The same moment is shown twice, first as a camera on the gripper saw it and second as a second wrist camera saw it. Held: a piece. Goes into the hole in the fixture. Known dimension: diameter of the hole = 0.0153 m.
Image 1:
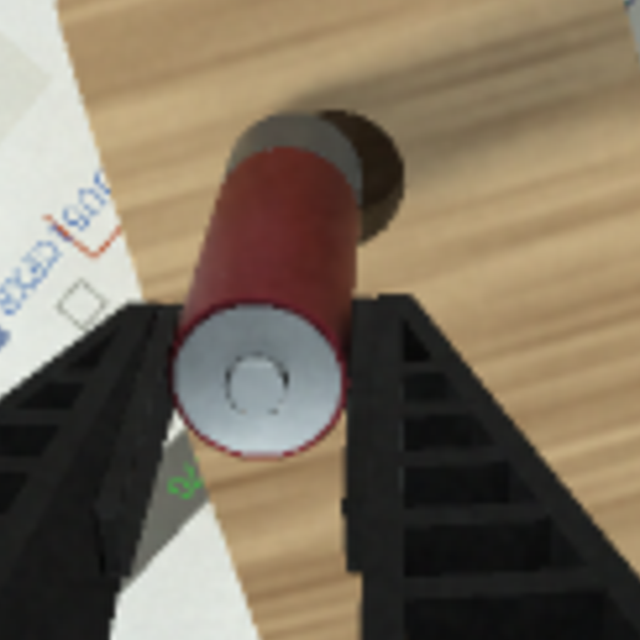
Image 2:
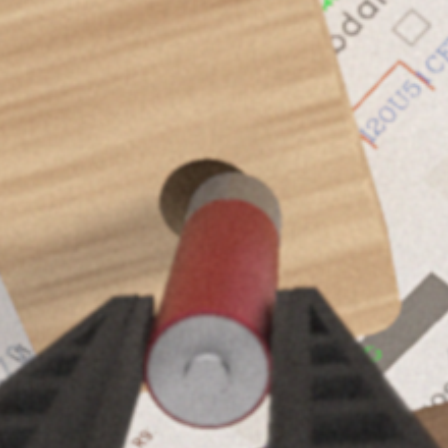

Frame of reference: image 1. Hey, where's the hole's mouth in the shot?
(334, 180)
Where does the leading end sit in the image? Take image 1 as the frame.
(293, 175)
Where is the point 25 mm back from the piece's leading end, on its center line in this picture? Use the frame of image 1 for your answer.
(278, 262)
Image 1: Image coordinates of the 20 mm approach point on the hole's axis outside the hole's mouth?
(323, 214)
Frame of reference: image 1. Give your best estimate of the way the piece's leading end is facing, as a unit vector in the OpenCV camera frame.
[-0.02, -0.20, 0.98]
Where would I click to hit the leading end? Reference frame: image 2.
(235, 216)
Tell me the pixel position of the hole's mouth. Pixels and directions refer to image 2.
(208, 202)
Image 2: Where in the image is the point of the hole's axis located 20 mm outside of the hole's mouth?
(199, 271)
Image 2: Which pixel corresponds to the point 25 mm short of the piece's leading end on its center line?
(223, 281)
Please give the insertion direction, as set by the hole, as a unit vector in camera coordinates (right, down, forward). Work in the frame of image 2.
[-0.04, -0.36, 0.93]
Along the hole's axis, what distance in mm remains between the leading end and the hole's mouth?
3 mm
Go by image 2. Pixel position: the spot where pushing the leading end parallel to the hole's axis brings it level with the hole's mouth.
(235, 208)
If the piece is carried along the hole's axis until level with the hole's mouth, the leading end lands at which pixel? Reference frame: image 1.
(295, 171)
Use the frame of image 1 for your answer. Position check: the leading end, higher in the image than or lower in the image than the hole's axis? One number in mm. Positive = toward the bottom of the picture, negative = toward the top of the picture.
-1
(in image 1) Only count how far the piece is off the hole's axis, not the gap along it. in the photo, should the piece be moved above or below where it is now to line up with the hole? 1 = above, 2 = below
2
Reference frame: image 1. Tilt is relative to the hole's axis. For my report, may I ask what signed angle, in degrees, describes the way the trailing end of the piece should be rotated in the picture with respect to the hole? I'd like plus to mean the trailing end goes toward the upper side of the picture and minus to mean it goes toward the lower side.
+9°
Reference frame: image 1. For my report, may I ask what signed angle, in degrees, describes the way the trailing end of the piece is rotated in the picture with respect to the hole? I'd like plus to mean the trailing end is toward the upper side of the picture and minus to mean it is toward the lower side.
-9°
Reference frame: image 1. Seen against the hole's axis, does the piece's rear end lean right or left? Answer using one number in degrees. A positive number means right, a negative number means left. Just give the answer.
1
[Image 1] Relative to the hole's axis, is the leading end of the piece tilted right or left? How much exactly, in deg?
1° left
